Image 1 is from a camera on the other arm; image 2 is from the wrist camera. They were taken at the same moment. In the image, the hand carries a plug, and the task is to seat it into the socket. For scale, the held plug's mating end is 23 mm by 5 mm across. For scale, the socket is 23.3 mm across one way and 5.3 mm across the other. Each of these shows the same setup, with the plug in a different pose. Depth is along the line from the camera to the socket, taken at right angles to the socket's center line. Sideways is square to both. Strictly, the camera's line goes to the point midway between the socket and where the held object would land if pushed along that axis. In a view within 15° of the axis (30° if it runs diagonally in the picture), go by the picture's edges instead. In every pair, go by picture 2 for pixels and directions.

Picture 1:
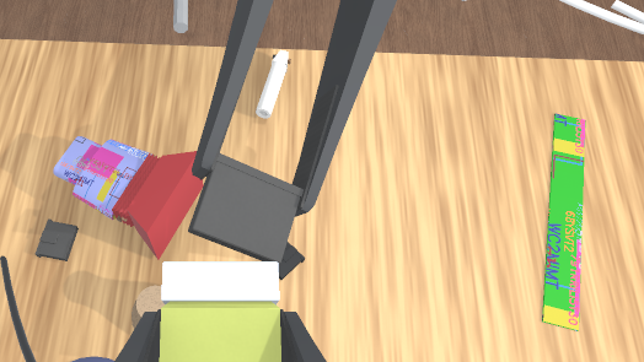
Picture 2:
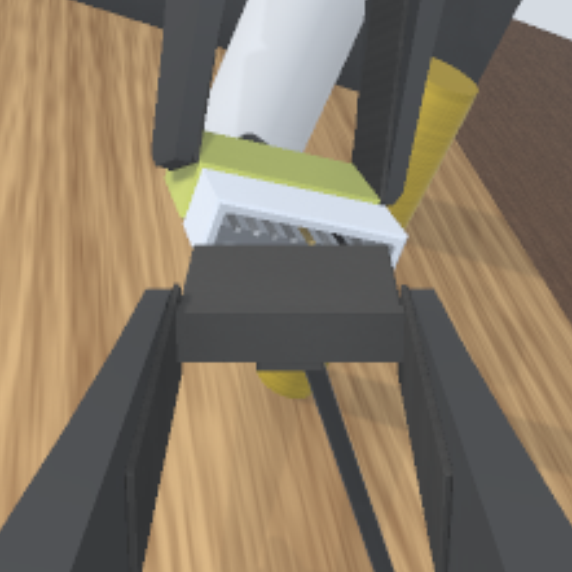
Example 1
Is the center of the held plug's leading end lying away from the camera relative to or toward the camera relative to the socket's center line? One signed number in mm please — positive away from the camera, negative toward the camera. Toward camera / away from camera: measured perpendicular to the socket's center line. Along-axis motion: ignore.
-2.0

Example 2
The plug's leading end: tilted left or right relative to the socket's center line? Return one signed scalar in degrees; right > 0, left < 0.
10.7

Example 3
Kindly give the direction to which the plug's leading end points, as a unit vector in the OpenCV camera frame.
[-0.03, -0.28, 0.96]

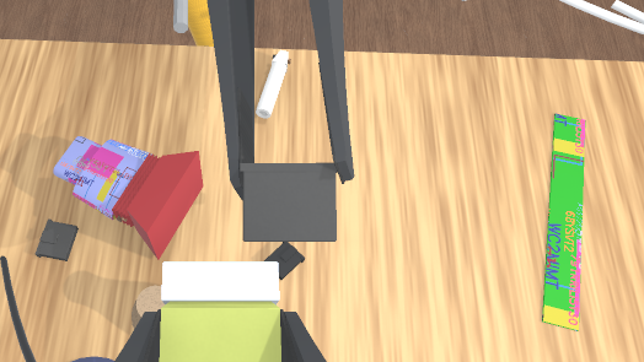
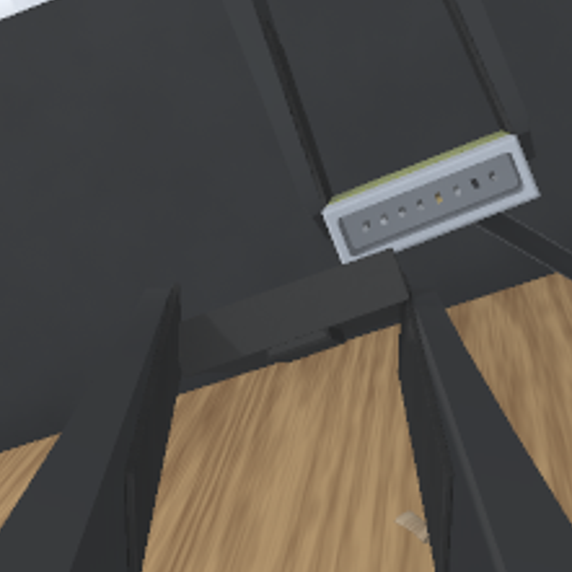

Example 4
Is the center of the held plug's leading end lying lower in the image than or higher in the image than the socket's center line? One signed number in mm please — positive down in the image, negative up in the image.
13.5

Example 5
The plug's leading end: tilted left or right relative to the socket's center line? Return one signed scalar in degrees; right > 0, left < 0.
5.9

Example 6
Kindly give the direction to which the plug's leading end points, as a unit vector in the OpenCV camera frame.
[0.17, 0.22, 0.96]

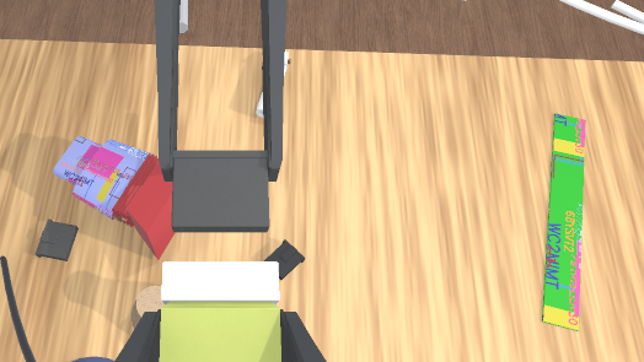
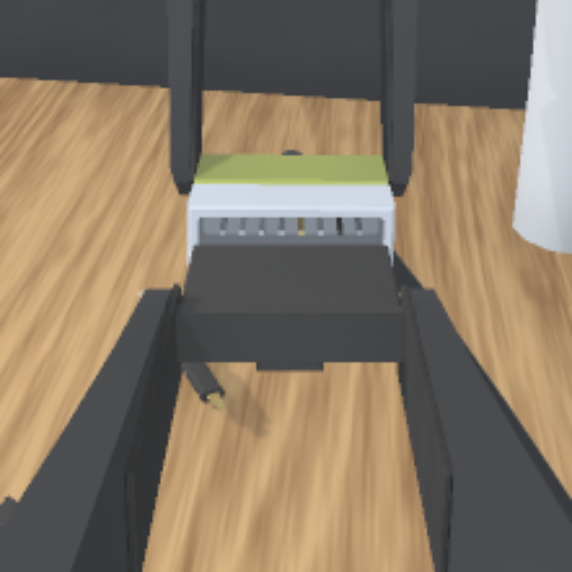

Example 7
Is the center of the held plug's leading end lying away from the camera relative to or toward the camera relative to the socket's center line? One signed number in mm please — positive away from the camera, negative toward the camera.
0.0

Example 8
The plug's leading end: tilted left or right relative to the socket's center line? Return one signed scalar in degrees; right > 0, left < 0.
0.0

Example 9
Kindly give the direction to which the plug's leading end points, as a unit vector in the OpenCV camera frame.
[-0.03, -0.28, 0.96]

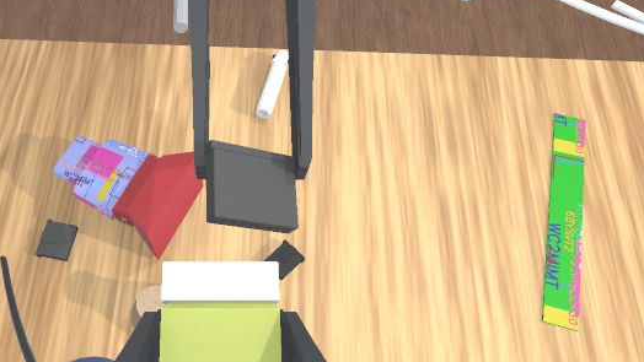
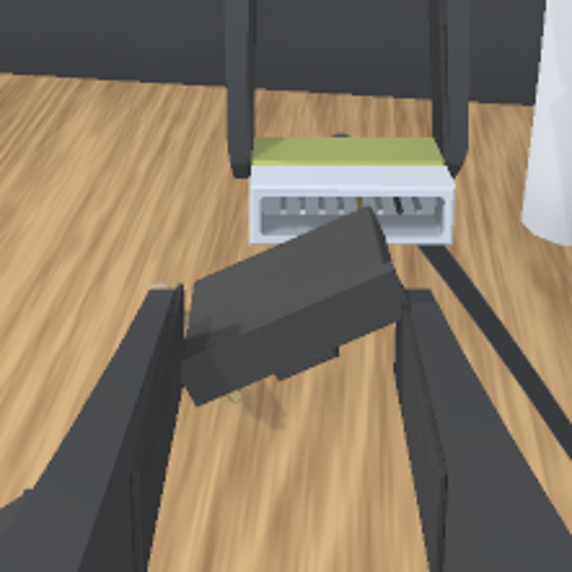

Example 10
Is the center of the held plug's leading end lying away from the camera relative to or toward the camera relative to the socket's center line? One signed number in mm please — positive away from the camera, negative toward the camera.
1.0

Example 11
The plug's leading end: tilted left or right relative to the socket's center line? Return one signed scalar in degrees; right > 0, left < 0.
-0.8

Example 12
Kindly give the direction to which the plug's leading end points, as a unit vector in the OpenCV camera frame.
[-0.05, -0.31, 0.95]

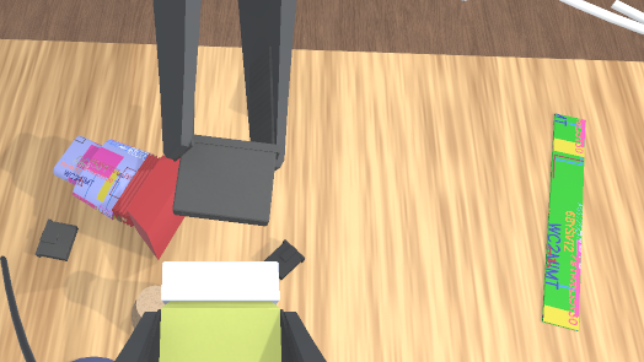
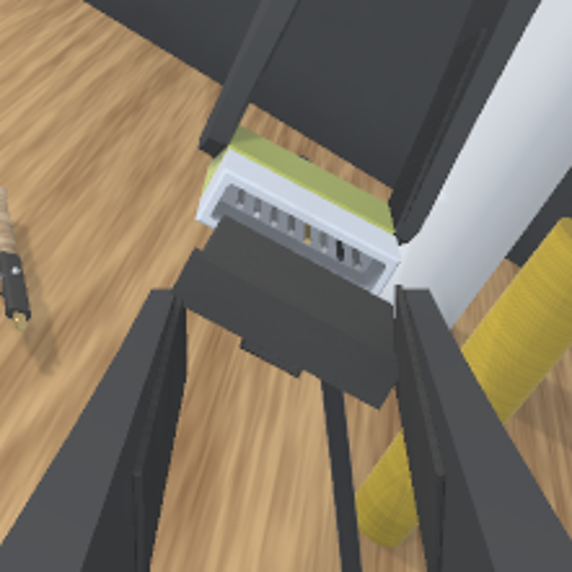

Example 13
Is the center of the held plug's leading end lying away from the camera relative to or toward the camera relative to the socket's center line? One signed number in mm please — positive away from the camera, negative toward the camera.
0.0

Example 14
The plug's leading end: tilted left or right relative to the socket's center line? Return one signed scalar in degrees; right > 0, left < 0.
4.2

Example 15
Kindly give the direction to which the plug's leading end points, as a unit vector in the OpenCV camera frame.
[0.05, -0.16, 0.99]
